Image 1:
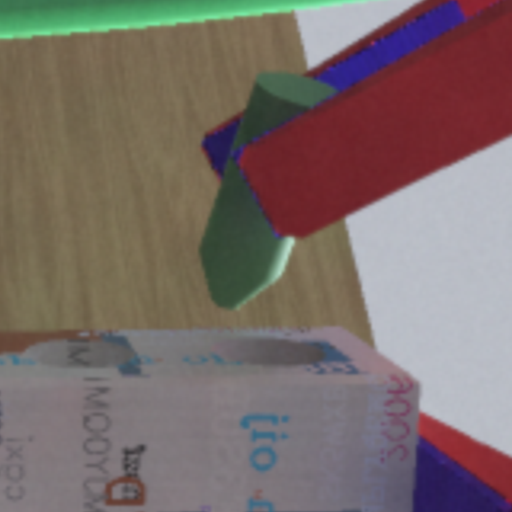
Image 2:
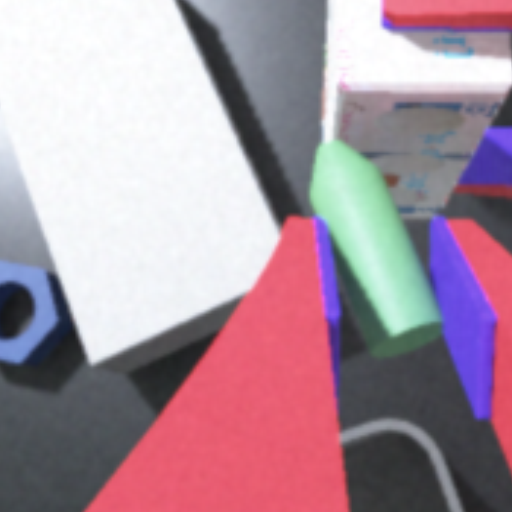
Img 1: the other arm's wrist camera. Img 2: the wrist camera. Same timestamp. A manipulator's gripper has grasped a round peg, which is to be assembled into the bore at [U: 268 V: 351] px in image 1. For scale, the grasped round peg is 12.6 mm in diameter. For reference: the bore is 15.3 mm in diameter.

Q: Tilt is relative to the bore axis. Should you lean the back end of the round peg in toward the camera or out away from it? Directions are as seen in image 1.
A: away
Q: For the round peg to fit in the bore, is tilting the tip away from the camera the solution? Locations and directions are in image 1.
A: No
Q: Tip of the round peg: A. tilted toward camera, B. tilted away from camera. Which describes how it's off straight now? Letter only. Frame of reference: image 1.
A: B
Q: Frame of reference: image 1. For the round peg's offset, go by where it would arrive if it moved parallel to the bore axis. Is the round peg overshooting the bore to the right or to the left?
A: left
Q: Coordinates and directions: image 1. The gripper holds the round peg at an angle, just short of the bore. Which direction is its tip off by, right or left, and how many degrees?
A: Left, 15.5 degrees
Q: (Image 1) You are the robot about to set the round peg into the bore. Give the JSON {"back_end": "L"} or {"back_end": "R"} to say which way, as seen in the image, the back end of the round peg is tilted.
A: {"back_end": "R"}
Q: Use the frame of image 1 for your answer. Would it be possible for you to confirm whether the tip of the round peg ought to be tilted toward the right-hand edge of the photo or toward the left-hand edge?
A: It ought to be tilted toward the right-hand edge.
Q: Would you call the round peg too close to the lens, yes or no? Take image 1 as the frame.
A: No
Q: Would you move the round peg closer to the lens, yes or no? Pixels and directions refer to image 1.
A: Yes
